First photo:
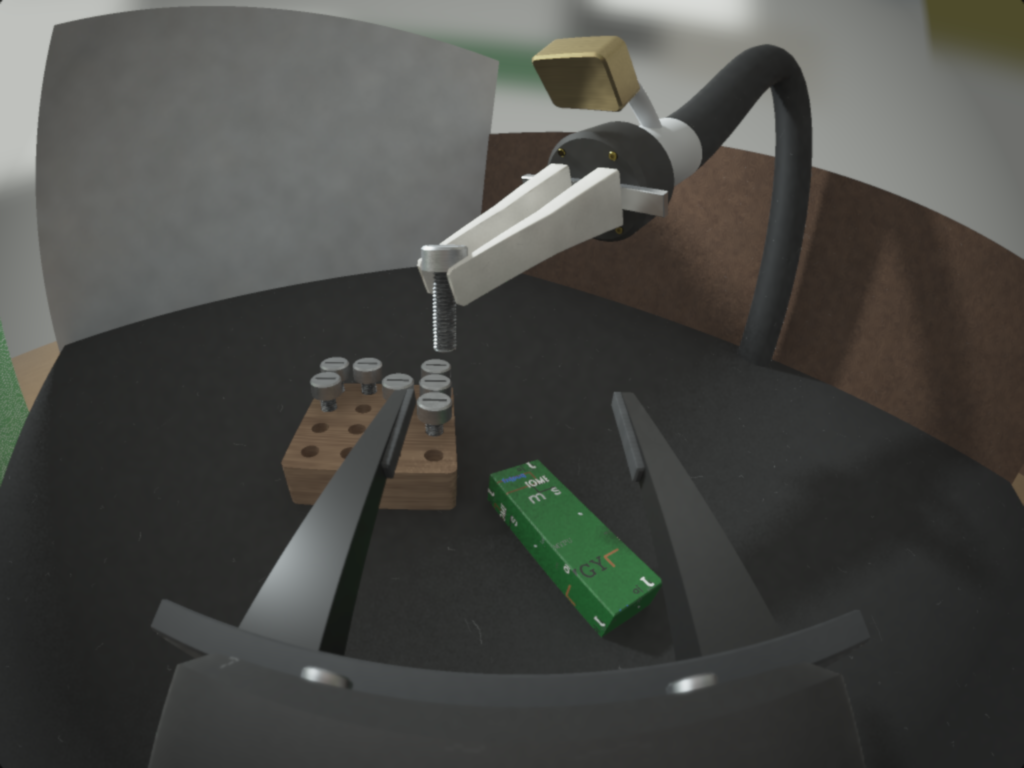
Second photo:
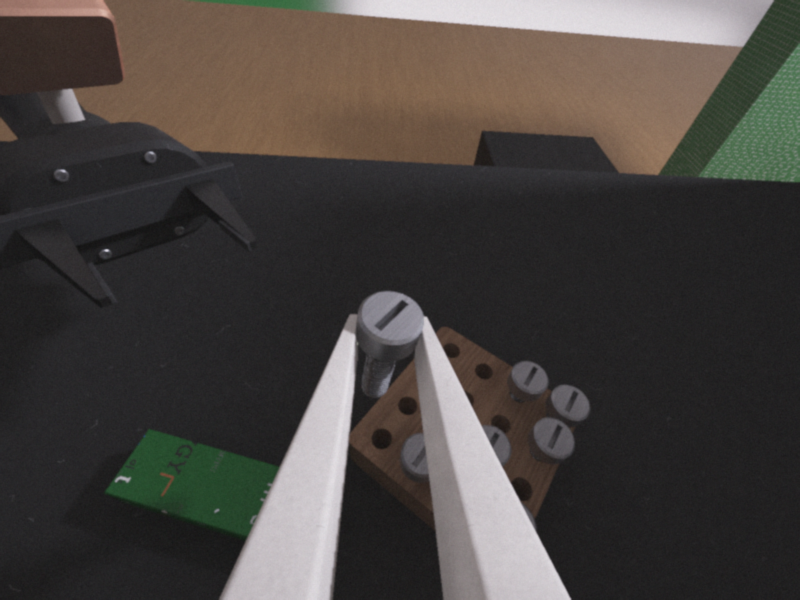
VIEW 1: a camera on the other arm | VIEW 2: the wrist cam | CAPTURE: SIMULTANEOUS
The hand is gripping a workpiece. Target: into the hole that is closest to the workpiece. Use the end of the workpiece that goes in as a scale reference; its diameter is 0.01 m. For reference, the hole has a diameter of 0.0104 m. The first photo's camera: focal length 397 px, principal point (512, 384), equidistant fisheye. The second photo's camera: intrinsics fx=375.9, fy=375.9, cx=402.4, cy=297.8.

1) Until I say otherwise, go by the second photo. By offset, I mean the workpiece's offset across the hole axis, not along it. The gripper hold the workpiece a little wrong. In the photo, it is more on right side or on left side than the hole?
Left side
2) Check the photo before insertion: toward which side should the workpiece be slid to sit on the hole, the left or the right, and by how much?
The right, 4.6 mm
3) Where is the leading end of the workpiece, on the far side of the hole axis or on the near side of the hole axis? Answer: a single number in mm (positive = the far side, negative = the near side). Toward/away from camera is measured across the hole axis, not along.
-2.1
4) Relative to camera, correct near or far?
Far
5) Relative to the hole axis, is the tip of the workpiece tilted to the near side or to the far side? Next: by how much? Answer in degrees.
0°
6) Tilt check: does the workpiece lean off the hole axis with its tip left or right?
Left
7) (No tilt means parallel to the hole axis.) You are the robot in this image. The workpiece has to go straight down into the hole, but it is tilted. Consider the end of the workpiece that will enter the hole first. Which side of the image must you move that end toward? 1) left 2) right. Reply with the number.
2
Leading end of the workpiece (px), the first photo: (445, 349)
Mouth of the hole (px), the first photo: (434, 455)
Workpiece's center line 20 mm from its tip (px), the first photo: (444, 303)
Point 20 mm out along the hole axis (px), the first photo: (433, 422)
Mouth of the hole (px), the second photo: (381, 438)
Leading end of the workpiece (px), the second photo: (374, 386)
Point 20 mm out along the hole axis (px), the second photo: (383, 422)
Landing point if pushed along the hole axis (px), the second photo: (372, 442)
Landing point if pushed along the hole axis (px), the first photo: (442, 458)
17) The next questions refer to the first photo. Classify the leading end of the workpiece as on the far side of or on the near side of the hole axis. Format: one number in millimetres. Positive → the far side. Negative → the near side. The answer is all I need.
-2.6
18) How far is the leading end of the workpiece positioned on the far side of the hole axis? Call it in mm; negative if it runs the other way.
-2.6
